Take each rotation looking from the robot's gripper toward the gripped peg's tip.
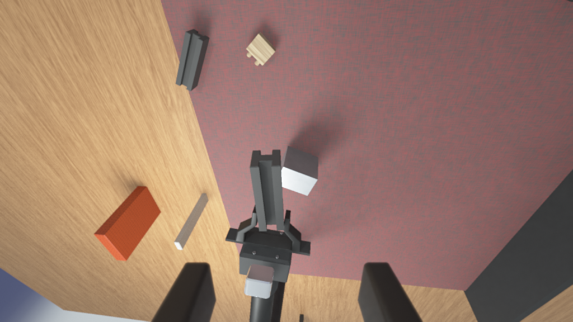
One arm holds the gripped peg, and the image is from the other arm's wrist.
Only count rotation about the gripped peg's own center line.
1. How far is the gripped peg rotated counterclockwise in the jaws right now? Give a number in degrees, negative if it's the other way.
-9
